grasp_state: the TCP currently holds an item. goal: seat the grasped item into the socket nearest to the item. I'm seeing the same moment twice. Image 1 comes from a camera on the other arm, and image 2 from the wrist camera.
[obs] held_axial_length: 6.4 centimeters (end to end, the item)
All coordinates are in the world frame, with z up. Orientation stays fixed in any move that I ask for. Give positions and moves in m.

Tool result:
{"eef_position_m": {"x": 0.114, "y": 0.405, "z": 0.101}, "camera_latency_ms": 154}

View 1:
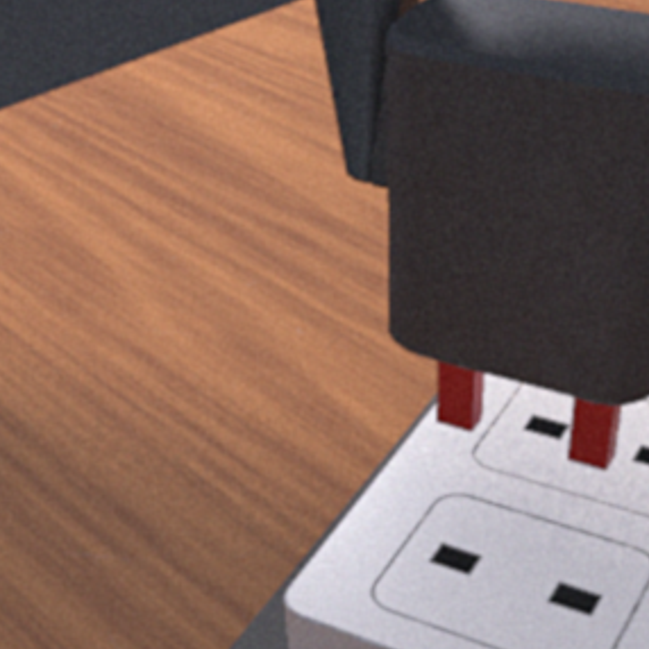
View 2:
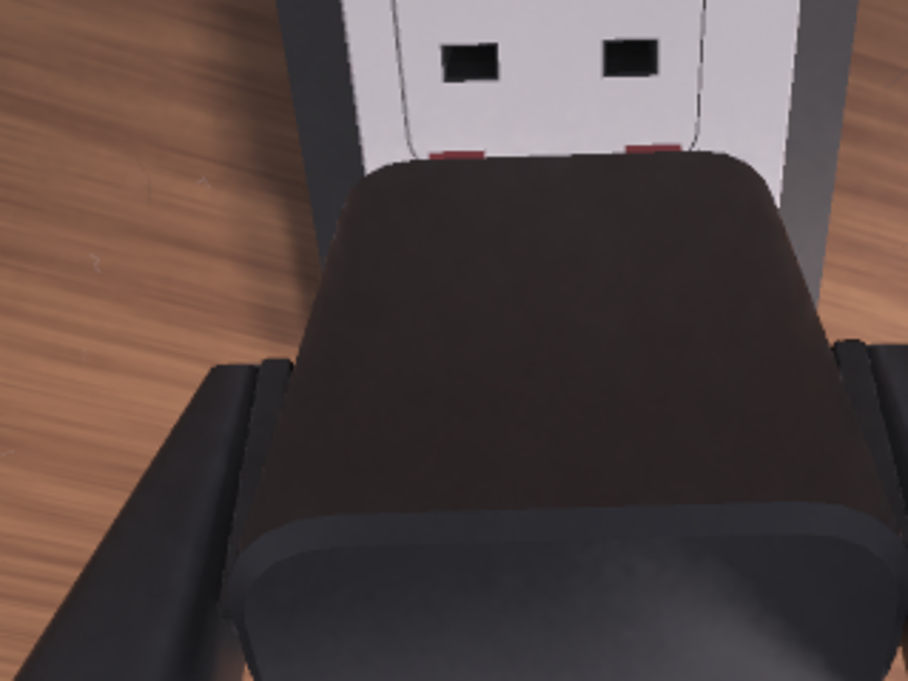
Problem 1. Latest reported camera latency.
154 ms
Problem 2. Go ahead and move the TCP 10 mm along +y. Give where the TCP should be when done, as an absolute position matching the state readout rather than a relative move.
{"x": 0.114, "y": 0.415, "z": 0.101}
